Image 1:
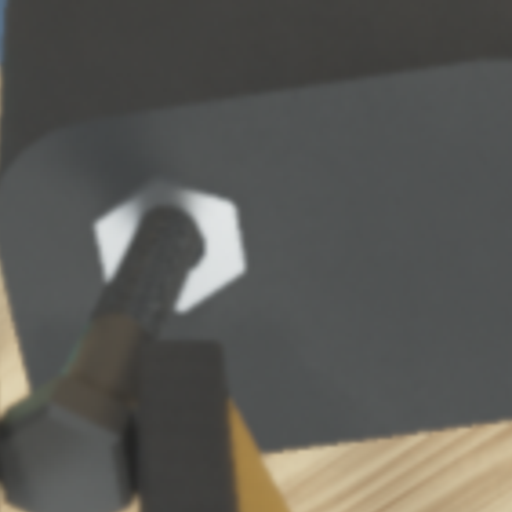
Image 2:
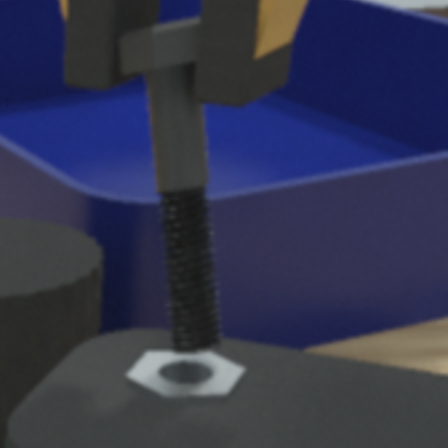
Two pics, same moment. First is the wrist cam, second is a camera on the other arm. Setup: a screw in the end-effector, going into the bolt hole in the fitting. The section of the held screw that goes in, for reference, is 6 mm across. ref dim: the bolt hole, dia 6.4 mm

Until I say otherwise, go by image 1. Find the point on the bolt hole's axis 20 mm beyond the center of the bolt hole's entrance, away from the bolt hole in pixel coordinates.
(181, 403)

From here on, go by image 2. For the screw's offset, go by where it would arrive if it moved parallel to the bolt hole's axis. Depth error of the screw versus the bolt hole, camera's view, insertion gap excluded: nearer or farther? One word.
farther

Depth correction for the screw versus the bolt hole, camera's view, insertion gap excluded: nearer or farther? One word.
nearer

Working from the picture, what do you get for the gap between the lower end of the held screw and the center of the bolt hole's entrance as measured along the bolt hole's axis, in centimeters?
0.2 cm

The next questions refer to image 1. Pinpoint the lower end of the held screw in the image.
(170, 234)

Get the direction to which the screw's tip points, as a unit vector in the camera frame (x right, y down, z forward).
[0.27, -0.31, 0.91]

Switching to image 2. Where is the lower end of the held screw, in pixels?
(196, 349)

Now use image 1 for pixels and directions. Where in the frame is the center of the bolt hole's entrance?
(170, 247)

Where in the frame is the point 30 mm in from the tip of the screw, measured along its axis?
(78, 434)

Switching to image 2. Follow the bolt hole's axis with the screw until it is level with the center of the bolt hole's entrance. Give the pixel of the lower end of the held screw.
(195, 363)

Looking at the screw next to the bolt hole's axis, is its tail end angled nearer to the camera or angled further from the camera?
Further

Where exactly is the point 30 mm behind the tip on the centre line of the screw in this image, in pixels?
(173, 75)

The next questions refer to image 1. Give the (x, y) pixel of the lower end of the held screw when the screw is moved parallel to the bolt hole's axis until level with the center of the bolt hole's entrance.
(169, 221)

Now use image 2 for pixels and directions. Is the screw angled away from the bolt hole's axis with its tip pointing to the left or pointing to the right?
Right

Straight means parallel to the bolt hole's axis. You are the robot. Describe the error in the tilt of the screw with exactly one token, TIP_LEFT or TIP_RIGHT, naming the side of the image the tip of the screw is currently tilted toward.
TIP_RIGHT

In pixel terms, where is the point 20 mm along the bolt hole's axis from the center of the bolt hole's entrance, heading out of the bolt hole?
(203, 200)

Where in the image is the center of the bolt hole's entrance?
(185, 372)
